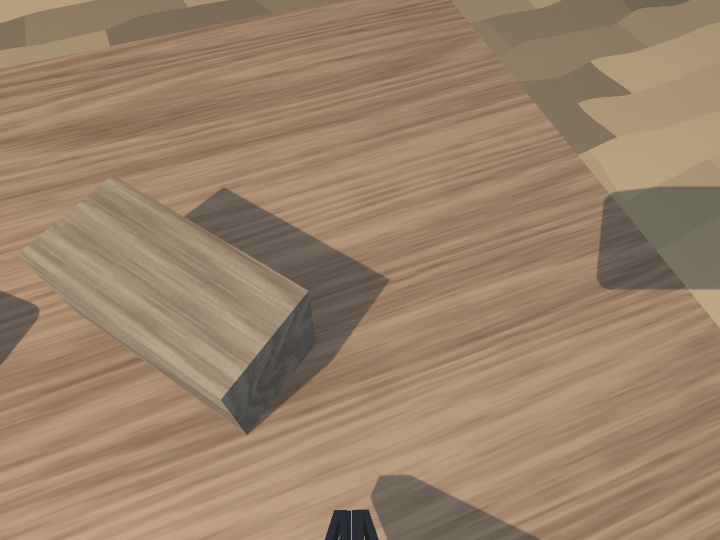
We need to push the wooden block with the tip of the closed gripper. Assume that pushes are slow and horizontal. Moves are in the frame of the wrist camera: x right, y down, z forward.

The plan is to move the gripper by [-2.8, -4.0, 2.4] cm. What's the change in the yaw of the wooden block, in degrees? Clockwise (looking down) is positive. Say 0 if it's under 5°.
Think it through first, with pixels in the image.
The push goes from [351, 517] to [251, 332].
In the image, it goes mostly up.
The center of mass is at [178, 302].
The push's line passes right of the center of mass.
Pushing up, right of the center of mass, turns it counterclockwise.
Answer: -9

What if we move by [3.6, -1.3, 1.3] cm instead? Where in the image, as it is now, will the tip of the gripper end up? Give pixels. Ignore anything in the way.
[492, 441]

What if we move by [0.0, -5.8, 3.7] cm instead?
[353, 265]
